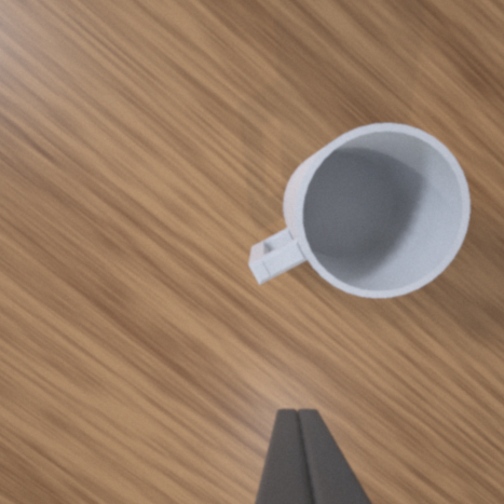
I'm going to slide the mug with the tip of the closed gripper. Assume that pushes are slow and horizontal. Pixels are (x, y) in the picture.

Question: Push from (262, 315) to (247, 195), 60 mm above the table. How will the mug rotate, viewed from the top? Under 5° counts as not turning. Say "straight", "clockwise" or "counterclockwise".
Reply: clockwise
